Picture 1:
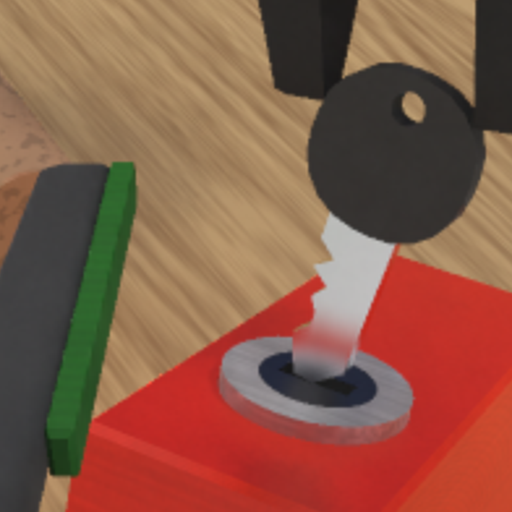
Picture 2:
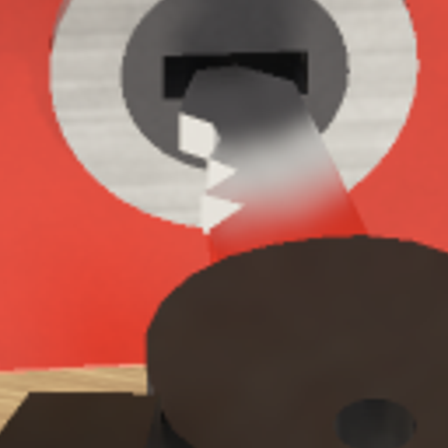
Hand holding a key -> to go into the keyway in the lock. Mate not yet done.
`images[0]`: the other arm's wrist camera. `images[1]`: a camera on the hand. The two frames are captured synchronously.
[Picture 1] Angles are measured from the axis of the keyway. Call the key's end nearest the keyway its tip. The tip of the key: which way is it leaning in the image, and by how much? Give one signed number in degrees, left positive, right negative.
9°
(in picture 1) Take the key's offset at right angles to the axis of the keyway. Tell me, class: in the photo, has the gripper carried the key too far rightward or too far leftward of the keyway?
It has carried it too far leftward.
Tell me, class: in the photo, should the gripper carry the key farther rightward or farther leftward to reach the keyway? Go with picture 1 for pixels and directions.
It should carry it farther rightward.
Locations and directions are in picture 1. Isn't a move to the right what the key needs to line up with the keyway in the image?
Yes
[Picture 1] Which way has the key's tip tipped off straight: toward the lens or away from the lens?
Away from the lens, by 3°.
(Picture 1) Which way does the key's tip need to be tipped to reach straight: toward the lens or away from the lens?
Toward the lens, by 3°.
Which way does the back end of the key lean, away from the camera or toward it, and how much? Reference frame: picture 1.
Toward the camera, 3 degrees.
